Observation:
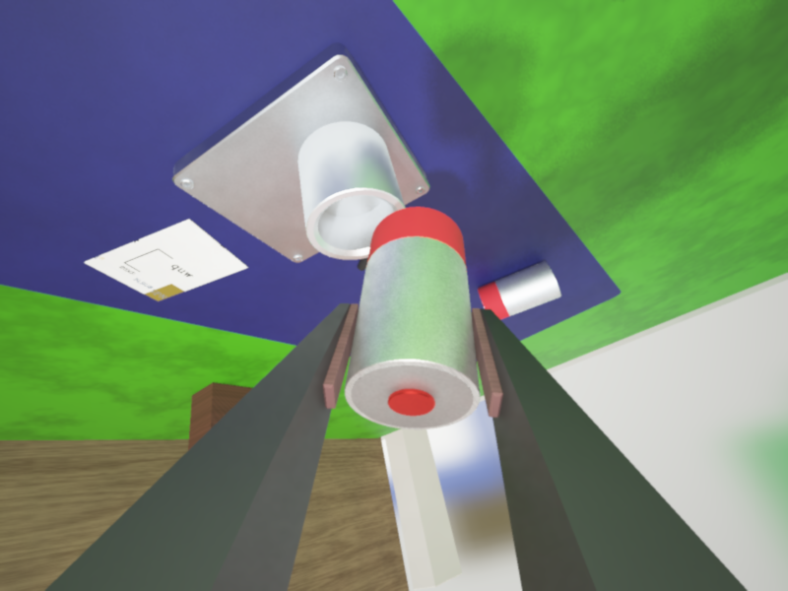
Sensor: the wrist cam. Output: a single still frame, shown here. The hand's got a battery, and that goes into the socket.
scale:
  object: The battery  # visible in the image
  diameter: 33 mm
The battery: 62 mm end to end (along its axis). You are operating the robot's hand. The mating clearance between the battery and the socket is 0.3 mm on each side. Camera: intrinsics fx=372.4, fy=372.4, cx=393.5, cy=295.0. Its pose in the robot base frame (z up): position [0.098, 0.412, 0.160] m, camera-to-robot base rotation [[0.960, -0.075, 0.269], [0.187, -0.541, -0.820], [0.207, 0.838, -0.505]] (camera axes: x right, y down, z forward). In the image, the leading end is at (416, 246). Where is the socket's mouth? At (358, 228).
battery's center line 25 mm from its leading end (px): (415, 295)
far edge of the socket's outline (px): (366, 251)
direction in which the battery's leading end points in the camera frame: [0.07, -0.71, 0.70]
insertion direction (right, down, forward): [-0.21, -0.84, 0.51]
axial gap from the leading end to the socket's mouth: 26.4 mm
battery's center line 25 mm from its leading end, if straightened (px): (435, 305)
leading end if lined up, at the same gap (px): (369, 279)
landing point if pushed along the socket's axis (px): (401, 194)
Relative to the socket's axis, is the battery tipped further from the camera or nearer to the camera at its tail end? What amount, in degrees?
16° nearer
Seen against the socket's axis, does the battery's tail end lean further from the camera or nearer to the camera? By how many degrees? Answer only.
16° nearer
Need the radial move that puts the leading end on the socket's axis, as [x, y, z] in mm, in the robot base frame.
[-15.0, -18.8, 0.0]
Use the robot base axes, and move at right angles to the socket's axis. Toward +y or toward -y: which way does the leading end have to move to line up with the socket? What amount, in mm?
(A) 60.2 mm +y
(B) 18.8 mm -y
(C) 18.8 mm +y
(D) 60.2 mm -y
B
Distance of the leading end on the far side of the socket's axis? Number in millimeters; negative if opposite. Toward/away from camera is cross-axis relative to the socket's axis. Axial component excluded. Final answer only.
-12.8
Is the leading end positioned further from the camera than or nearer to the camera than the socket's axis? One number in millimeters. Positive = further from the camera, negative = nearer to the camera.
-12.8
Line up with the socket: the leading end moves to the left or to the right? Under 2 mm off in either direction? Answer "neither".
left
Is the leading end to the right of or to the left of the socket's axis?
right
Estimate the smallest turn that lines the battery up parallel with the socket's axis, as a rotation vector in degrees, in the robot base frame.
[11, 18, 0]
